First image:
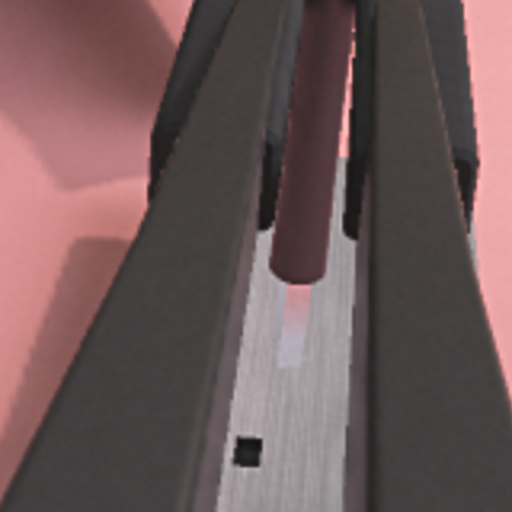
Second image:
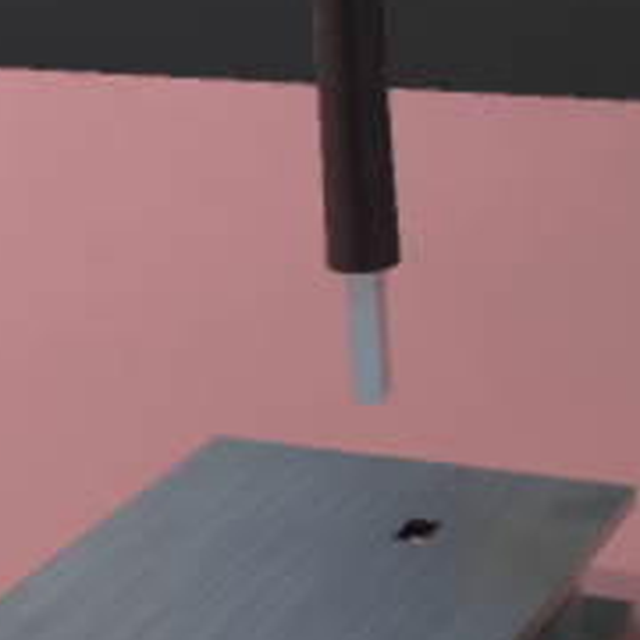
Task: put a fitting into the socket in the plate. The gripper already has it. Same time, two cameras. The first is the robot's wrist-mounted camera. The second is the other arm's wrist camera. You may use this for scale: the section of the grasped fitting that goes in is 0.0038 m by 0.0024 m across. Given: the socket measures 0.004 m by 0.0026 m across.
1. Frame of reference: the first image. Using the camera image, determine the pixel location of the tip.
[286, 355]
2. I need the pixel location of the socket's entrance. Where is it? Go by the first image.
[247, 451]
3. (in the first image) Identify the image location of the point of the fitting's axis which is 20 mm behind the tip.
[308, 181]
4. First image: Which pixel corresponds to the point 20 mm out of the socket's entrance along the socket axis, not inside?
[262, 286]
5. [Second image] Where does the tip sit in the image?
[372, 396]
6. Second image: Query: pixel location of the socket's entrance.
[417, 530]
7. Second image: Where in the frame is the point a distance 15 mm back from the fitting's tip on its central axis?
[360, 203]
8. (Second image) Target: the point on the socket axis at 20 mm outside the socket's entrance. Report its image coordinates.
[409, 285]
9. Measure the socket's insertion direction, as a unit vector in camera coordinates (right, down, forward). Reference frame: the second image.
[0.04, 0.90, 0.43]
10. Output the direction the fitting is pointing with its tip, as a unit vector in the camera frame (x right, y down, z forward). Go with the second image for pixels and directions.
[0.06, 0.90, 0.43]
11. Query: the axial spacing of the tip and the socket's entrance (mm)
11
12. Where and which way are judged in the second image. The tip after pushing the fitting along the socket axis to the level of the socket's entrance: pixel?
[377, 530]
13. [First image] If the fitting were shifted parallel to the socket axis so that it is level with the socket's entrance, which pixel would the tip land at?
[277, 446]
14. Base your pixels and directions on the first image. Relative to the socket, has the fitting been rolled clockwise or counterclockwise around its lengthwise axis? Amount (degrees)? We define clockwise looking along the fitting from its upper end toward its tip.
Can't tell exactly from this view: somewhere between 0° and 28° counterclockwise. A closer look or another angle would help.
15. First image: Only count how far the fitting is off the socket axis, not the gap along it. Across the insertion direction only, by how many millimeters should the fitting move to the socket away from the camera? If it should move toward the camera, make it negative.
-1 mm
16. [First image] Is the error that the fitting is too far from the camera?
Yes
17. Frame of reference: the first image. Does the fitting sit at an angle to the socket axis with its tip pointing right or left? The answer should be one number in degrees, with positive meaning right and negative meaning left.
-1
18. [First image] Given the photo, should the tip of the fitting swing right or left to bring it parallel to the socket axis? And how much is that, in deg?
1° right
